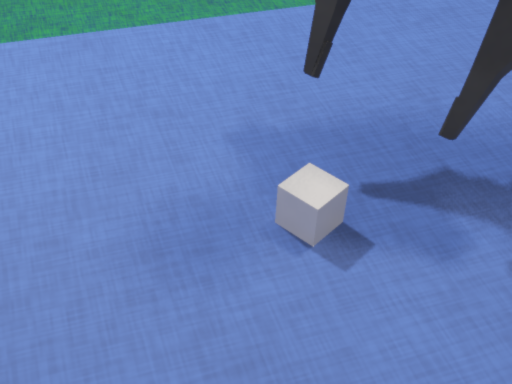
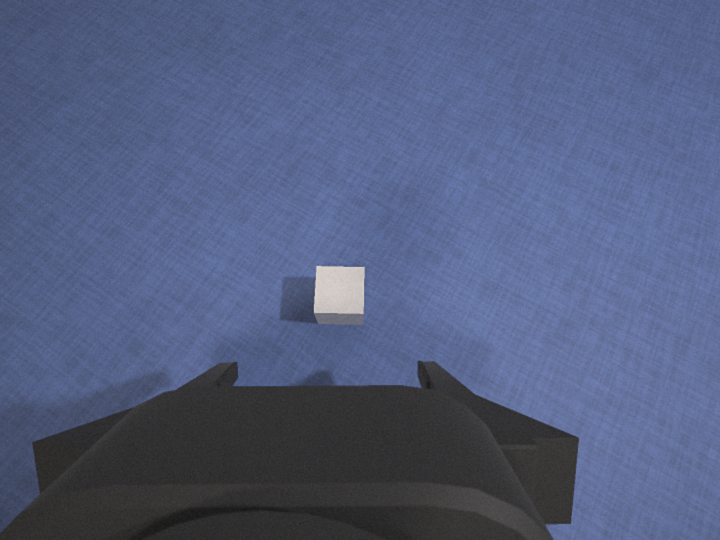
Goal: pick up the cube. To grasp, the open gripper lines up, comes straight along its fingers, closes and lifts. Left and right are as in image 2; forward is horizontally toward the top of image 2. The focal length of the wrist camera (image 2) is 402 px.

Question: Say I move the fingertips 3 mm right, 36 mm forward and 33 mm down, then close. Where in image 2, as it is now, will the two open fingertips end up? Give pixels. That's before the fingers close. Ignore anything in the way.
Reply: (272, 297) and (409, 296)

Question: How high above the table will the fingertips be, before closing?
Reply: 12 mm

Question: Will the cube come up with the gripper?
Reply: Yes.

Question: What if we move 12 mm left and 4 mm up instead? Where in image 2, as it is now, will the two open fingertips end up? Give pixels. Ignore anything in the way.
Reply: (198, 368) and (382, 366)

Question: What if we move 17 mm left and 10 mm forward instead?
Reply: (192, 339) and (367, 338)
